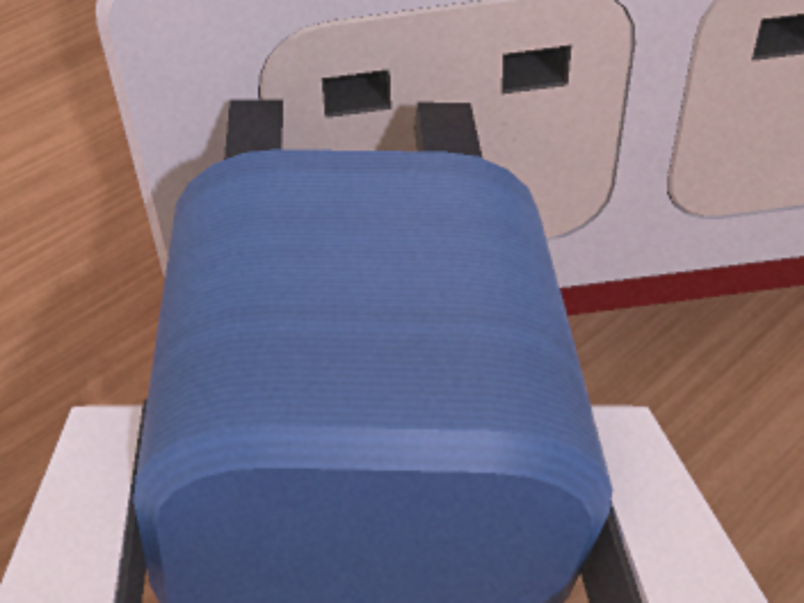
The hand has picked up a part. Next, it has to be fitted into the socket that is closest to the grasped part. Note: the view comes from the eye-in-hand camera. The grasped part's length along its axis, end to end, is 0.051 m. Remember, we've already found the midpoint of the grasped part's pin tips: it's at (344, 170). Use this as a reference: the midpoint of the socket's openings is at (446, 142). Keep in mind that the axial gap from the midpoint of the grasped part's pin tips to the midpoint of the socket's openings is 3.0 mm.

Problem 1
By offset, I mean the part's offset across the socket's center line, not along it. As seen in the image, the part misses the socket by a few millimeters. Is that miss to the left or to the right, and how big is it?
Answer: To the left, 13.2 mm

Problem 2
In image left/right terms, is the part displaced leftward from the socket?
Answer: Yes

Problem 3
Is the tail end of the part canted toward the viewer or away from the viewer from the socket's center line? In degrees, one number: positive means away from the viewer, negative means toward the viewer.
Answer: 2

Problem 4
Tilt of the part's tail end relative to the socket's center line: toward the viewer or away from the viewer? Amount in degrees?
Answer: 2° away

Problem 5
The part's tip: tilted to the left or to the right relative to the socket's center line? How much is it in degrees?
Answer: 6° right

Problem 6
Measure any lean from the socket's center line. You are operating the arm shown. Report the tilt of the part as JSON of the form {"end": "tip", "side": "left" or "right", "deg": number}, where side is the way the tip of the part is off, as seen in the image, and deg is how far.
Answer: {"end": "tip", "side": "right", "deg": 6}

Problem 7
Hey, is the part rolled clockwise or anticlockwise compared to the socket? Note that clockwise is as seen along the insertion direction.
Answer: clockwise

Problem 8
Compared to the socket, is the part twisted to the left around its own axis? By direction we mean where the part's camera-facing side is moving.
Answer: no

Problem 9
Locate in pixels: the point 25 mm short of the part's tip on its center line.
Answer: (352, 329)

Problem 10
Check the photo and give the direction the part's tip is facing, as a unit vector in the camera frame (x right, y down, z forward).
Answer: [0.03, -0.66, 0.75]

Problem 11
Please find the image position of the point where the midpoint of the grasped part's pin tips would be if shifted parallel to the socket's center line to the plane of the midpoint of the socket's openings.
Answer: (341, 155)

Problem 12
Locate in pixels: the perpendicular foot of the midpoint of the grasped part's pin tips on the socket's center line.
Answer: (451, 157)
